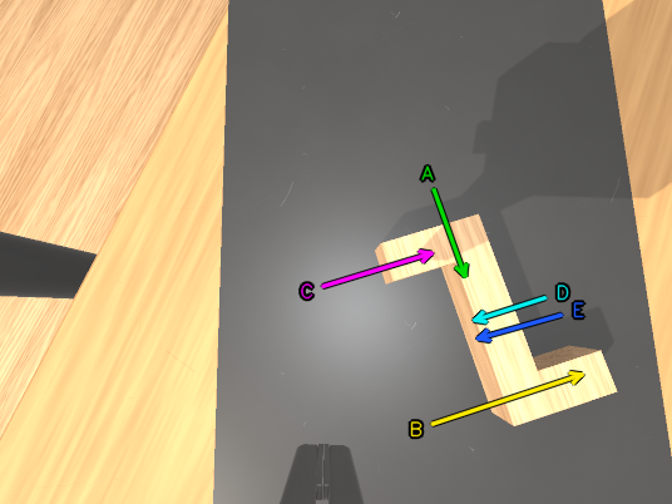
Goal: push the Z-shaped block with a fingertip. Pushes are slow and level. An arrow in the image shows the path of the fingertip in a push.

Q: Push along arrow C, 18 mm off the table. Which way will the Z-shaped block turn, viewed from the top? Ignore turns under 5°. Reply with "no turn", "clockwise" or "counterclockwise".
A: clockwise
